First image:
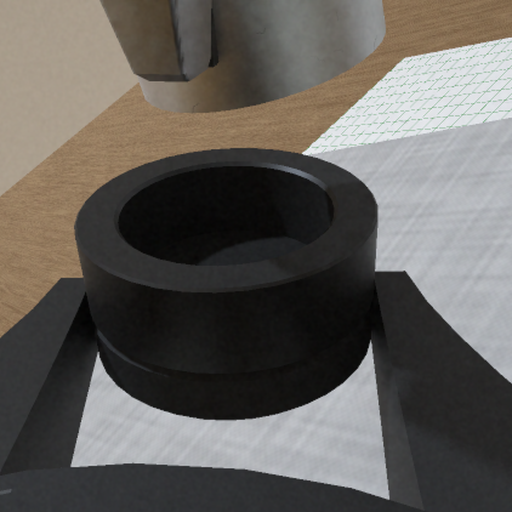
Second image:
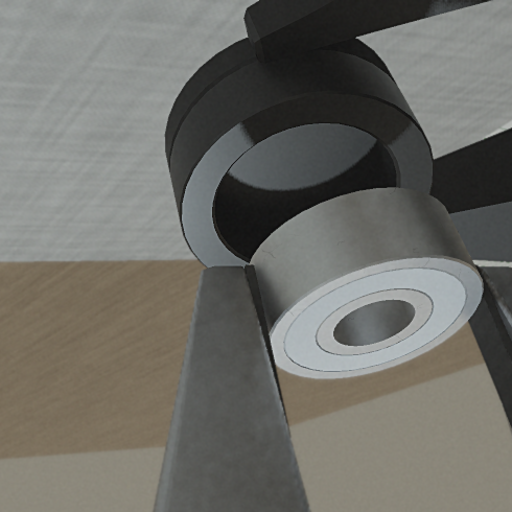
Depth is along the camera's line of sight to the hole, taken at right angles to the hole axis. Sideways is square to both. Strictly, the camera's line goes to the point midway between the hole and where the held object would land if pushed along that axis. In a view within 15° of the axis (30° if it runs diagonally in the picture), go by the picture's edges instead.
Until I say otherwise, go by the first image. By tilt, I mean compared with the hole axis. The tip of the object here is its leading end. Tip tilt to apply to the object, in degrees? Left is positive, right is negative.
+12°

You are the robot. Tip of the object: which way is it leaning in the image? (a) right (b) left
a

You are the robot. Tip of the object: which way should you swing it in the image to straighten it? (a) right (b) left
b

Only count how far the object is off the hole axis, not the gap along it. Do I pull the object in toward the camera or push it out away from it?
Push it out away from the camera, 2.7 mm.

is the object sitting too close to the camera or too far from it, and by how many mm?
too close to the camera, 2.7 mm

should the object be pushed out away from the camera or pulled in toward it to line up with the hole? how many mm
pushed out away from the camera, 2.7 mm

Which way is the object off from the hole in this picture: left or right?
right

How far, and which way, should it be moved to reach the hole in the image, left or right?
6.1 mm left

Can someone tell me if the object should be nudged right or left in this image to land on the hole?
It should be nudged left.
